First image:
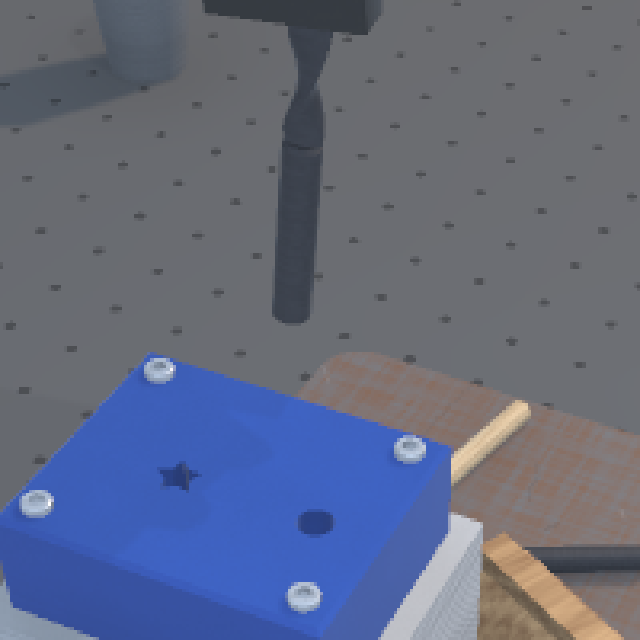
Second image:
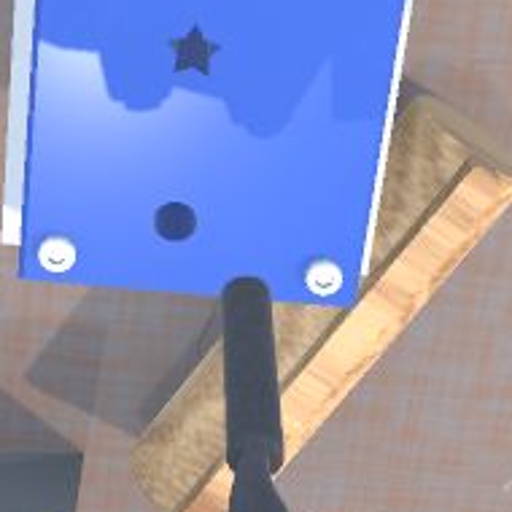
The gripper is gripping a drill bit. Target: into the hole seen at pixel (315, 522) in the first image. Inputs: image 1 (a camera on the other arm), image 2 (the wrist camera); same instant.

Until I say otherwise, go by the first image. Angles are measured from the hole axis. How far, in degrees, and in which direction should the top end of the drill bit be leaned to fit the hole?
5.4° to the left

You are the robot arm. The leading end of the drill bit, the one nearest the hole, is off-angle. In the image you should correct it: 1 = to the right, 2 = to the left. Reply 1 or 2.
1
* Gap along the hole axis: 33 mm
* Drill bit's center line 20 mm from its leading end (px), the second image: (252, 398)

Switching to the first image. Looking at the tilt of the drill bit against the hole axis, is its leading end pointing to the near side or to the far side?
Far side
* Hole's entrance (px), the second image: (175, 221)
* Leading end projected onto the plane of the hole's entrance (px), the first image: (299, 478)
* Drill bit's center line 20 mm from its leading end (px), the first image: (298, 203)
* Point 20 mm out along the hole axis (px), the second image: (172, 288)
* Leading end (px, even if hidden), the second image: (245, 293)
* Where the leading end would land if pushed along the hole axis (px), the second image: (239, 181)

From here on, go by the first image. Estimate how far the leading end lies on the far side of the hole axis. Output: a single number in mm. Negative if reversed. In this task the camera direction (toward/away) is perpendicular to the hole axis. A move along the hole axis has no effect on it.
+11

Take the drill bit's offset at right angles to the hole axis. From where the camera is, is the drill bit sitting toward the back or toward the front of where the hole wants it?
back
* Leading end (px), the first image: (291, 315)

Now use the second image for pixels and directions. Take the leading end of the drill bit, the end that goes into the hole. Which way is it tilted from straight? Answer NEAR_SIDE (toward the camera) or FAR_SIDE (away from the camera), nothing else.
NEAR_SIDE

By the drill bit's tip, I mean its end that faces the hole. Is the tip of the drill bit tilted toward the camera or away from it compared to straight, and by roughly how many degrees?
Toward the camera, 5.7°
